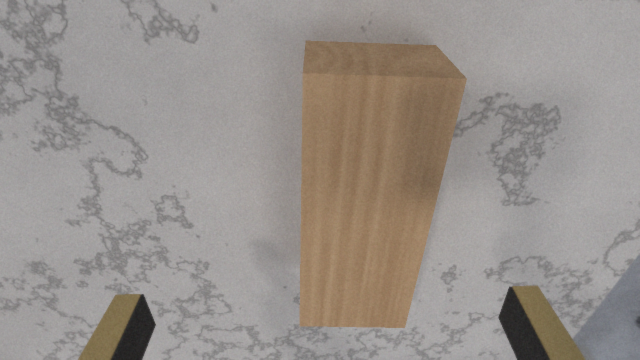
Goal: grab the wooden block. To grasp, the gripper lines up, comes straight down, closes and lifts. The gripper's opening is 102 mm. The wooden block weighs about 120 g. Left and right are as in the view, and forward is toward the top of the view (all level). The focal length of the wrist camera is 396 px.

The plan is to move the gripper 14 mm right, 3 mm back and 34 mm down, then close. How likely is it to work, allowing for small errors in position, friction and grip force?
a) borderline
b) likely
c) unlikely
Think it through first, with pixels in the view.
Open fingertips: (222, 238) and (502, 232)
Their height above the table: 40 mm
Way in: clear.
Between the pads: nothing. They close 4 mm short of it.
Answer: c
